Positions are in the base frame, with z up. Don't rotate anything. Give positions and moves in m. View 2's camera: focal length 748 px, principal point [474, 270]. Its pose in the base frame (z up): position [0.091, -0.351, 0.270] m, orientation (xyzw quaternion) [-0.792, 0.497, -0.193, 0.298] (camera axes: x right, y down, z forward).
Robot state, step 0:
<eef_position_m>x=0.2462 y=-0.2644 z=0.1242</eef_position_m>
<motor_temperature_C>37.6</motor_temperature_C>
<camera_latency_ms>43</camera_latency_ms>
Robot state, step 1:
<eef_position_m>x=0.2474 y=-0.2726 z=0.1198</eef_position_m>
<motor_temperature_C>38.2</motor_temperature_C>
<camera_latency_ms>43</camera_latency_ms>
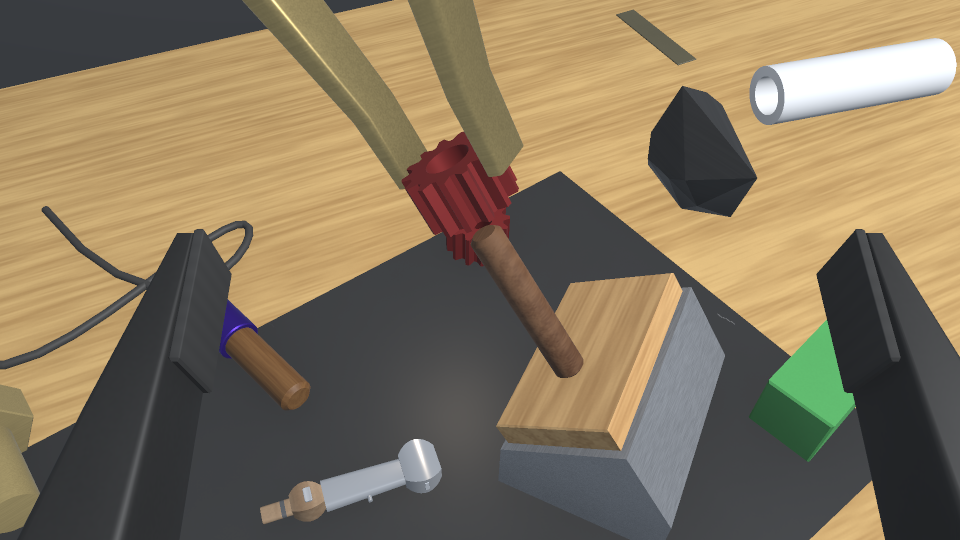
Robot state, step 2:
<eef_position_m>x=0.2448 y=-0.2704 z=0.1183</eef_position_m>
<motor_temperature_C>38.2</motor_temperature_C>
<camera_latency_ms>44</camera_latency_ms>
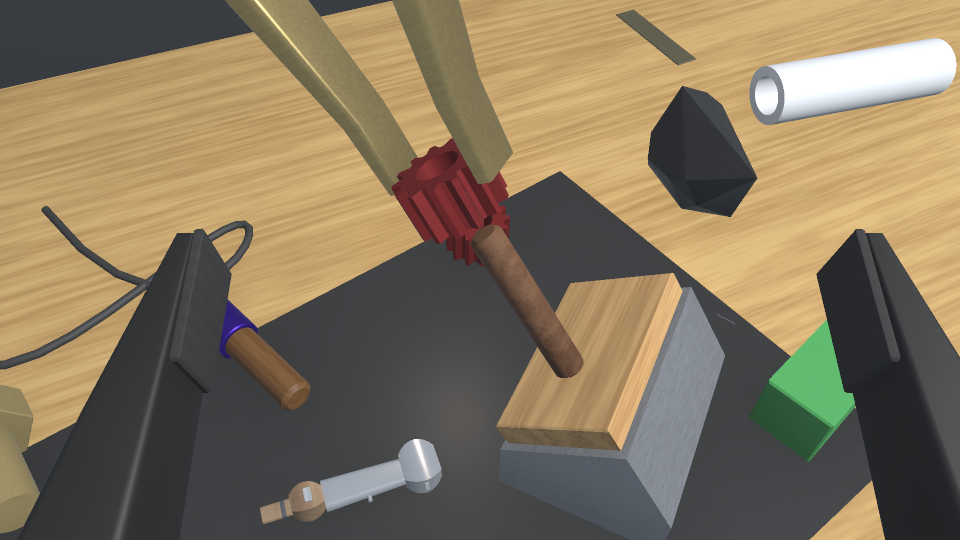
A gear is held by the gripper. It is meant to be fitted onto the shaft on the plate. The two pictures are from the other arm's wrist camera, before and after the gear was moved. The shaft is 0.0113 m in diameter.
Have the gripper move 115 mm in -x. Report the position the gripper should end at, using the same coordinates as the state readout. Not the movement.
x=0.1298 y=-0.2704 z=0.1183
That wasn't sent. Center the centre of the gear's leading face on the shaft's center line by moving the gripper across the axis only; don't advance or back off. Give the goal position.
x=0.2458 y=-0.2714 z=0.1190
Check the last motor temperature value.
38.2 C
